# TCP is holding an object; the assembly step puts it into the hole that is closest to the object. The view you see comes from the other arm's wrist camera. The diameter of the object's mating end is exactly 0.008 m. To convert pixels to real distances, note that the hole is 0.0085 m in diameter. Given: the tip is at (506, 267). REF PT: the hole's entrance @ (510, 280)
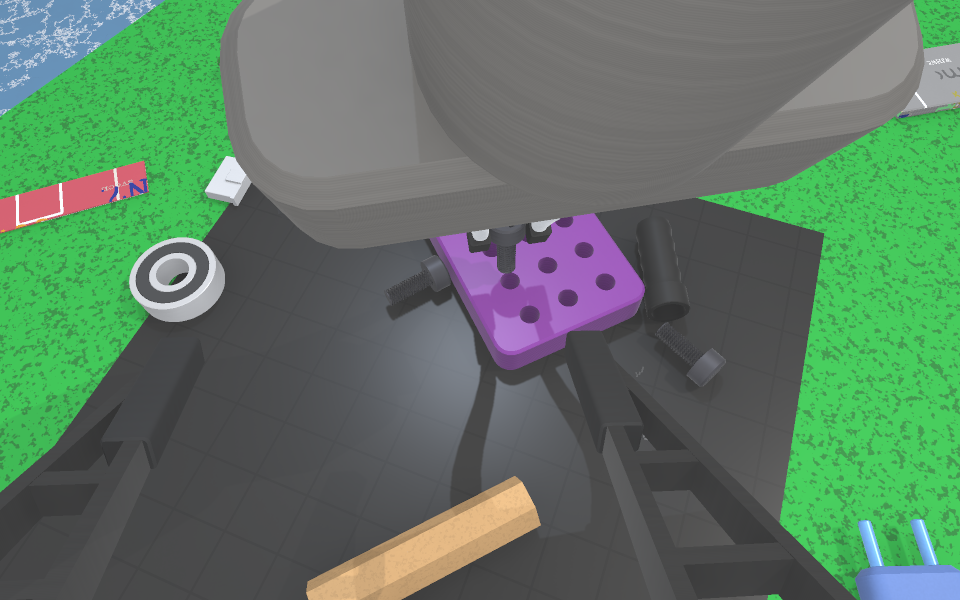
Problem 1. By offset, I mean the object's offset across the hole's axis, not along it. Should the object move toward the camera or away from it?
toward

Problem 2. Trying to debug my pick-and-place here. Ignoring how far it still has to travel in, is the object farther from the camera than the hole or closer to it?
Farther
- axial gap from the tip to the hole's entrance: 8 mm

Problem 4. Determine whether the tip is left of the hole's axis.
yes

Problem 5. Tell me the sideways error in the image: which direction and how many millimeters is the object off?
Left, 2 mm

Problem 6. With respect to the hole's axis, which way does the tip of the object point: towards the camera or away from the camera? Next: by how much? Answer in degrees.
8.9° towards
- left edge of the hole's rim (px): (500, 280)
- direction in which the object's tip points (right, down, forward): [0.03, 0.63, 0.78]
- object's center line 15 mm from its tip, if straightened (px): (507, 246)
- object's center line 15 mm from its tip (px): (506, 242)
